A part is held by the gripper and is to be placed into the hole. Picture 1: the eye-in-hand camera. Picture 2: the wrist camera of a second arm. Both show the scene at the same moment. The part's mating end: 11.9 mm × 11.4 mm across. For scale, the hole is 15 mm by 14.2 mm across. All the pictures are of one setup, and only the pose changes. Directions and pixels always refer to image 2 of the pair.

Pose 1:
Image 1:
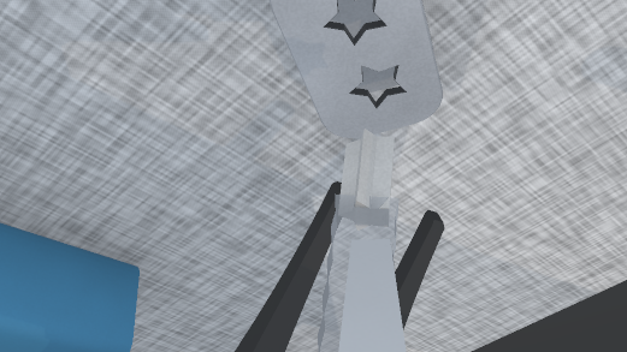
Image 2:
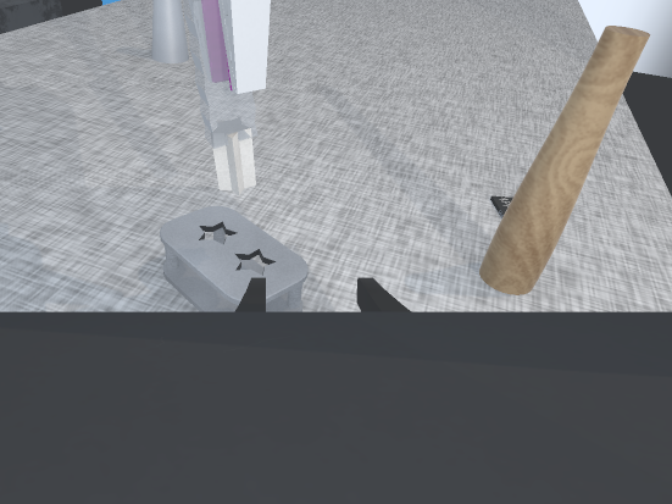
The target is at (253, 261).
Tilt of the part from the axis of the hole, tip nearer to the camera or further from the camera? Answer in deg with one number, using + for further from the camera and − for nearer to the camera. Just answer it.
8
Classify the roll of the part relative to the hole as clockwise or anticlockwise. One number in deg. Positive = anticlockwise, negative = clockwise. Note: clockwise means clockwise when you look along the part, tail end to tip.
-15

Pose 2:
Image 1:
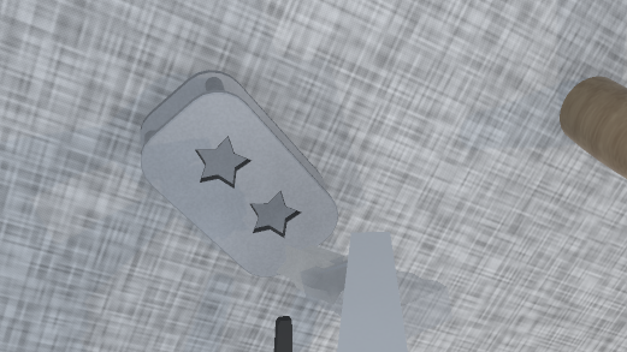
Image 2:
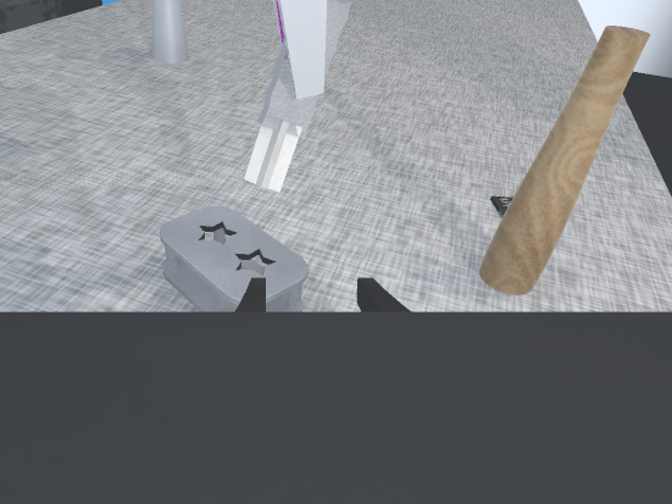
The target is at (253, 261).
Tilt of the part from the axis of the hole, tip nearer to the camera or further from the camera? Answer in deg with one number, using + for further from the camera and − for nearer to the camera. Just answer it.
-20

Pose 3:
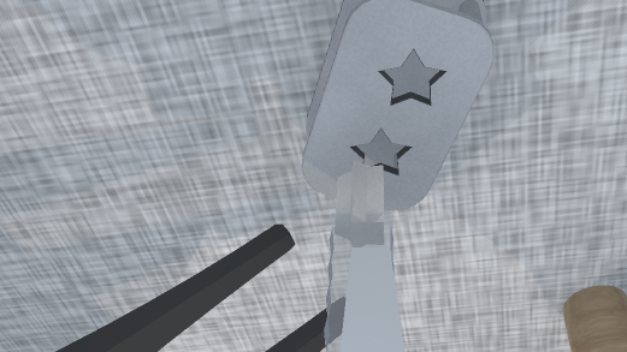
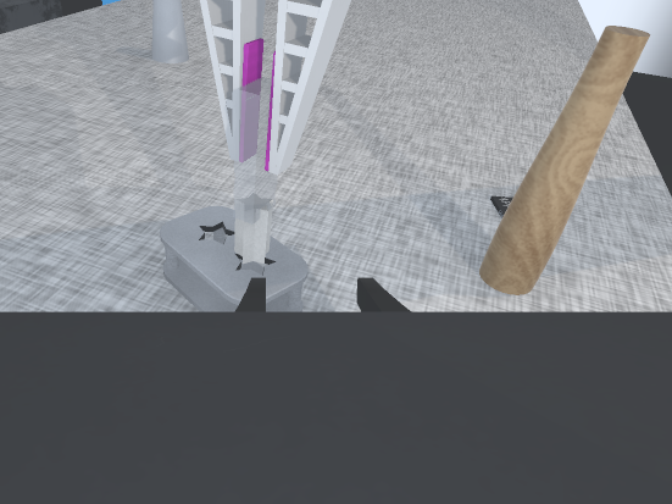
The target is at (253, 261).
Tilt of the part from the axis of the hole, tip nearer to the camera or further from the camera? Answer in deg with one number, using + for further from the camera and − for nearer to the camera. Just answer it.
0
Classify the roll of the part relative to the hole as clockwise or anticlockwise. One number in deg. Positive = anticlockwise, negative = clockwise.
19

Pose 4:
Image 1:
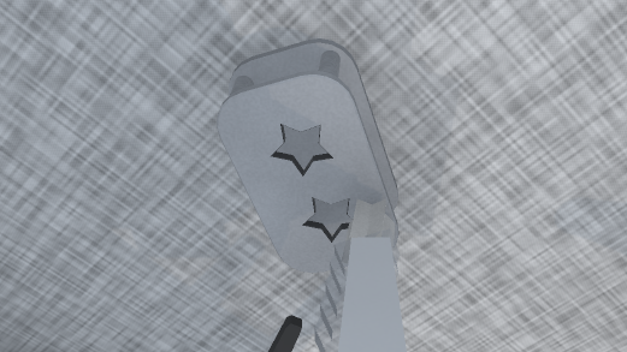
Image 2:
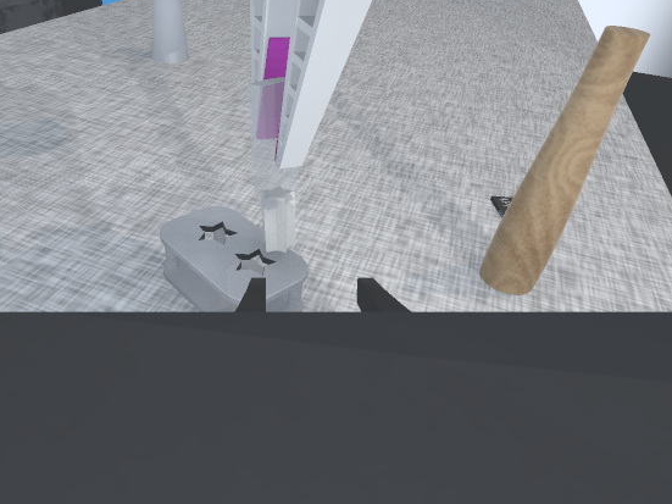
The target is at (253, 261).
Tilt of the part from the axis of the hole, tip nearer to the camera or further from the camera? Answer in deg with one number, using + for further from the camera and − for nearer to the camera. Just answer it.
-7
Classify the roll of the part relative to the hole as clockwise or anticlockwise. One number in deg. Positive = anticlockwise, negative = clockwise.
3
